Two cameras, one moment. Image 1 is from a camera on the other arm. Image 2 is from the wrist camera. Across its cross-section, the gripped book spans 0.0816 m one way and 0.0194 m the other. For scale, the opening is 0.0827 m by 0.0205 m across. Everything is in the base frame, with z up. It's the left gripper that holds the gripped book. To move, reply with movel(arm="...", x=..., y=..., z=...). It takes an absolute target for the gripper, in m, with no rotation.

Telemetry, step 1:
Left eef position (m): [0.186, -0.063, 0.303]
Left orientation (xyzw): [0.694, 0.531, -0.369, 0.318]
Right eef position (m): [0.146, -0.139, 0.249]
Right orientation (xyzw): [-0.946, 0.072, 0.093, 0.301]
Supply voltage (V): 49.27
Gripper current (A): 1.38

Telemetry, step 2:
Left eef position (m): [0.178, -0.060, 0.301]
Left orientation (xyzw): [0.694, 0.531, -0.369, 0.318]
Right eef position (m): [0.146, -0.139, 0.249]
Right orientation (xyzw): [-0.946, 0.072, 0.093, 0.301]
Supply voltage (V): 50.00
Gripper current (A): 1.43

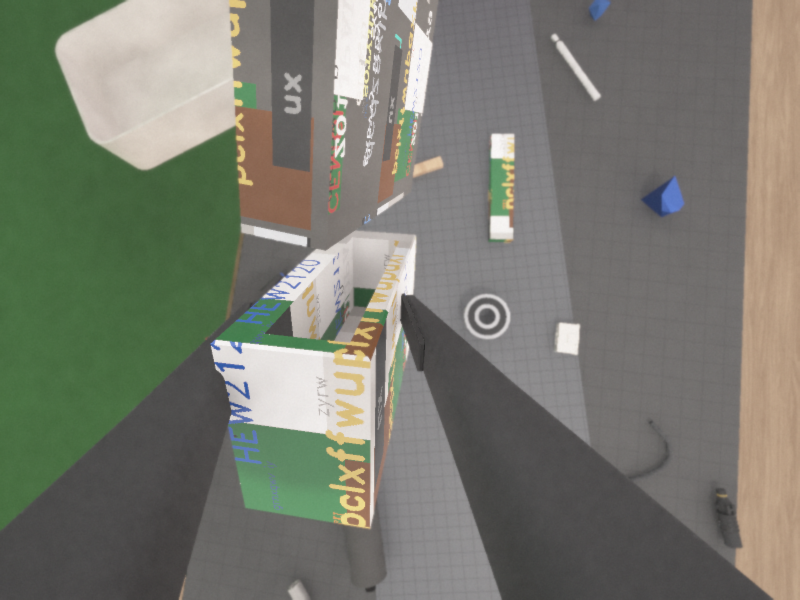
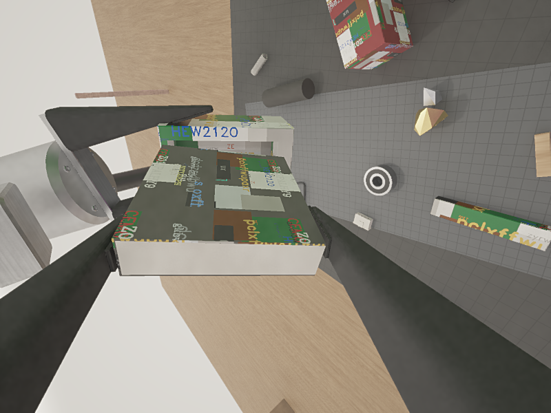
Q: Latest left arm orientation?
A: [0.694, 0.531, -0.369, 0.318]
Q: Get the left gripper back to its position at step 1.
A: movel(arm="left", x=0.186, y=-0.063, z=0.303)
